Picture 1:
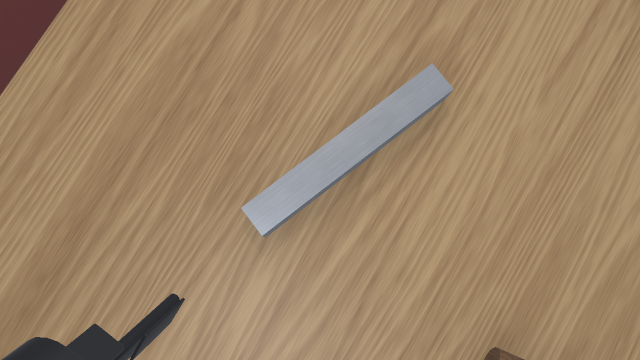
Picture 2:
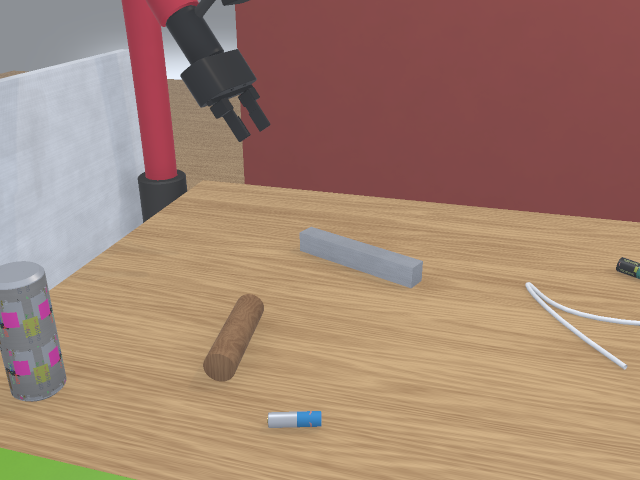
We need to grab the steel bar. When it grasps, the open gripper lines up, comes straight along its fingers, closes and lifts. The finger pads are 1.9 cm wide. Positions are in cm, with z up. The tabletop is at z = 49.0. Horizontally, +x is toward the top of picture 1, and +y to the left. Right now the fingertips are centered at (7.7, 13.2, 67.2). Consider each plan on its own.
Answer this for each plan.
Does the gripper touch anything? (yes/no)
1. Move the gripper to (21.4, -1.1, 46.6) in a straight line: yes
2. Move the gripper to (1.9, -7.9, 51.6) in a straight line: yes
